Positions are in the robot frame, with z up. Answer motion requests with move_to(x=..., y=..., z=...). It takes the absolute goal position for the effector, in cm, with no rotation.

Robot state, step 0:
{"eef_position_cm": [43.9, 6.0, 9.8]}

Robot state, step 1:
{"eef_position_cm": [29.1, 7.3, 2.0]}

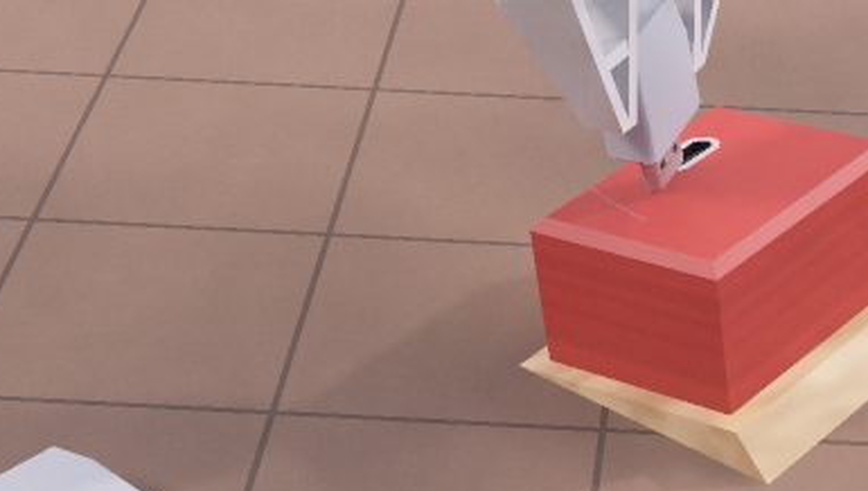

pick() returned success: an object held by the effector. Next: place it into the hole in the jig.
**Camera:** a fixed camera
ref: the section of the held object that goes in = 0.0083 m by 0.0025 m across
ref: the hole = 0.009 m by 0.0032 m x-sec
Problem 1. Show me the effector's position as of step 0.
[43.9, 6.0, 9.8]
